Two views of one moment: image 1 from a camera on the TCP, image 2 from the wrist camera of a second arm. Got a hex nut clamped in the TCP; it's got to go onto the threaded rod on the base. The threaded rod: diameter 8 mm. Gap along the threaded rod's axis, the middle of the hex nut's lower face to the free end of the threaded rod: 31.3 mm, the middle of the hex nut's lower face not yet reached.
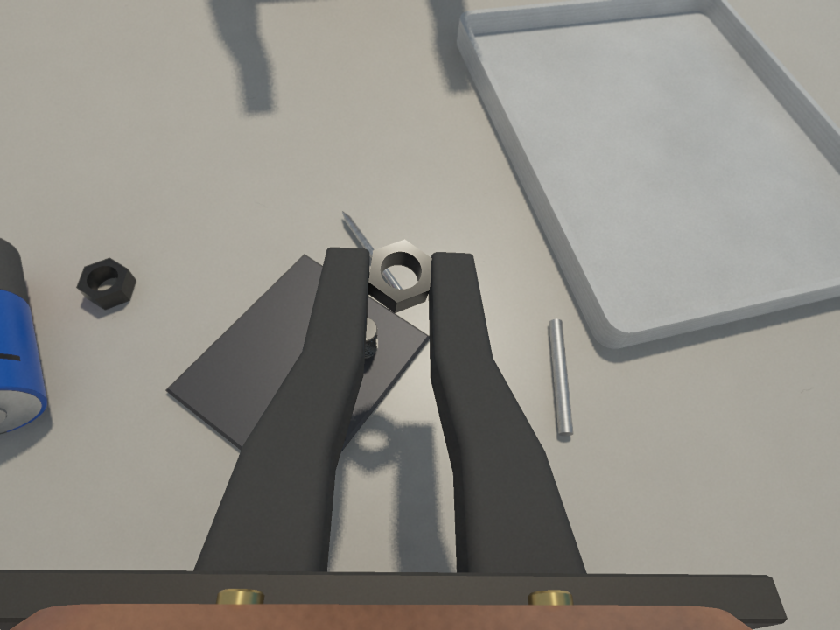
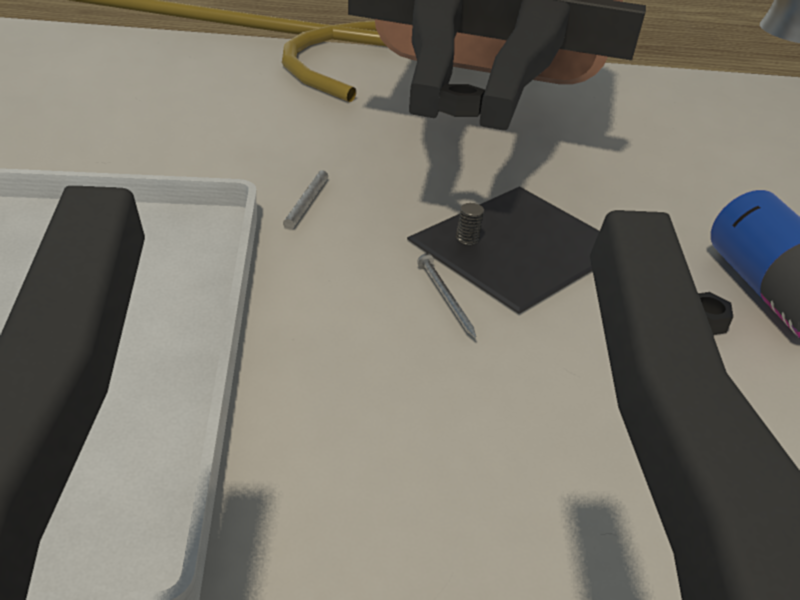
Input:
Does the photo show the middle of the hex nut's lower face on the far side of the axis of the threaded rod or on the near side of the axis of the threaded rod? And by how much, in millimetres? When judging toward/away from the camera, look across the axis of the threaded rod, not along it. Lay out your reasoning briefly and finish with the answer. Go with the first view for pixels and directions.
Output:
The first view: bottom at (398, 283), threaded rod at (363, 328)
The second view: bottom at (460, 111), threaded rod at (472, 208)
Let g be the gap along the axis, d the offset away from the first view's camera, and s the offset to the right in the first view
s ≈ 8.6 mm
In the first view it looks 9.8 mm out along the axis: 0.45 g + 0.89 d - 0.06 s = 9.8
In the second view it looks 29.2 mm out along the axis: 0.86 g - 0.51 d + 0.02 s = 29.2
Solving: g = 31.3 mm, d = -4.2 mm
Final answer: 4.2 mm to the near side
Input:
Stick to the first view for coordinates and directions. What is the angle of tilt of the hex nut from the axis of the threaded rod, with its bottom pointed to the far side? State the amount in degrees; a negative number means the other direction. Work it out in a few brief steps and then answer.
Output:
If it were straight, the hex nut would be seen about 32° from end-on
It's seen about 24° from end-on
Its top leans 32 - 24 = 8° to the near side, so its bottom points to the far side
Final answer: 8
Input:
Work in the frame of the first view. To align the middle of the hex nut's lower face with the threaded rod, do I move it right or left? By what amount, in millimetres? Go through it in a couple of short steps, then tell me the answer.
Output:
Bottom at (398, 283), threaded rod at (363, 328)
Gap along the axis ≈ 31.3 mm
Pushed straight on, it lands at (394, 343)
Its miss has a component of 31.1 px right
Scale that way ≈ 3.63 px/mm
Offset = 31.1 / 3.63 = 8.6 mm
Final answer: 8.6 mm left
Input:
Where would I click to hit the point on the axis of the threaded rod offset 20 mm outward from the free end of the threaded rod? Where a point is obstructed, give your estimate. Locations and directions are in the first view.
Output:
(361, 292)
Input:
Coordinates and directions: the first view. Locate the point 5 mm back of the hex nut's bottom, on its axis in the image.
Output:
(400, 273)
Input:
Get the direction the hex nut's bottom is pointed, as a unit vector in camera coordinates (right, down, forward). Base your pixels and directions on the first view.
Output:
[-0.12, 0.34, 0.93]
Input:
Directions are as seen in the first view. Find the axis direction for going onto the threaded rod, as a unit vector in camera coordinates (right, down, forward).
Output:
[-0.07, 0.47, 0.88]
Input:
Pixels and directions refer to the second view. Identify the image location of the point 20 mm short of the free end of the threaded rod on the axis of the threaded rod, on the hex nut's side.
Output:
(481, 154)
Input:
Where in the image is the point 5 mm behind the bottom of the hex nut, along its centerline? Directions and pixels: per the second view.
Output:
(462, 95)
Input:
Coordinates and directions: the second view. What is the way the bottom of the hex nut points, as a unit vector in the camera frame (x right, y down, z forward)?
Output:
[-0.07, 0.87, 0.49]
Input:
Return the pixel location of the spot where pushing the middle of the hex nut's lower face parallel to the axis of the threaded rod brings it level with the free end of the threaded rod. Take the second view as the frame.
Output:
(448, 197)
